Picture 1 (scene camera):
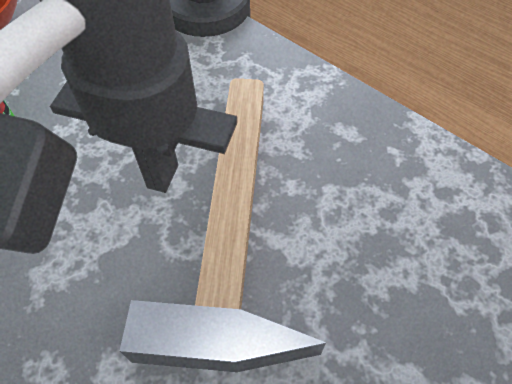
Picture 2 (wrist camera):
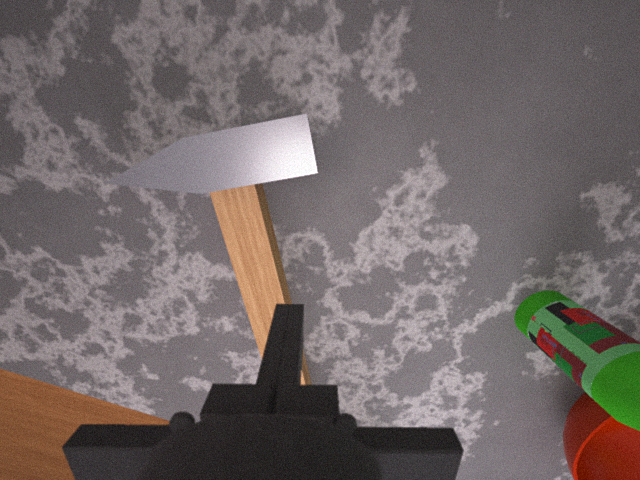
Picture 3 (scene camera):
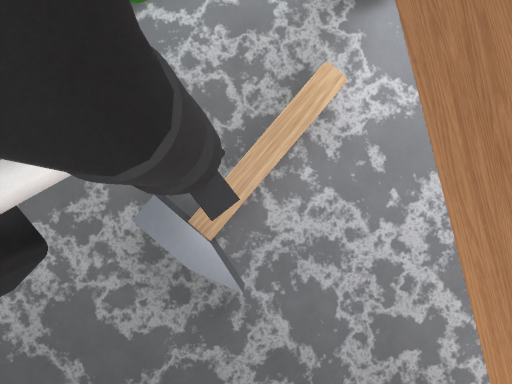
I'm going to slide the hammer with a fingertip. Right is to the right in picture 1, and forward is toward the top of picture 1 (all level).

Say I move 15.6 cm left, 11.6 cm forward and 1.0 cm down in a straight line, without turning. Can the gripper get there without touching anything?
No.
